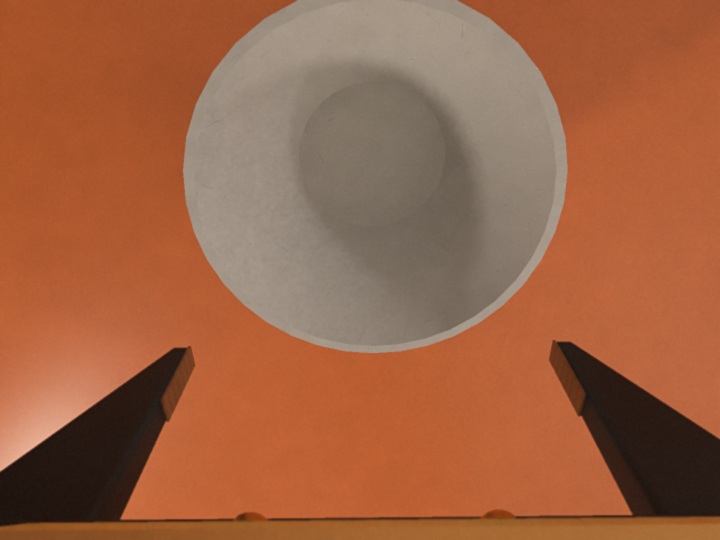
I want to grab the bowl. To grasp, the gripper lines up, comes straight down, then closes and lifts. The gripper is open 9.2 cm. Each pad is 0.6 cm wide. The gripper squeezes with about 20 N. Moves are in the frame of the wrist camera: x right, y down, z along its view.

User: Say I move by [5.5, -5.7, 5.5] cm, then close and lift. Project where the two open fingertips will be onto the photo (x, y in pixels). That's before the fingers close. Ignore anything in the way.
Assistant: [390, 176] and [640, 171]

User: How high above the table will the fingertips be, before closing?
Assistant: 3.0 cm

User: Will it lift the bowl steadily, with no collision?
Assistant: No

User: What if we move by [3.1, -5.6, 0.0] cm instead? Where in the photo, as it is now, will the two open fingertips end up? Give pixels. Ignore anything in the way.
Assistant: [312, 139] and [671, 131]

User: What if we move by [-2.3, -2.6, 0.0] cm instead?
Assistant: [106, 255] and [462, 248]
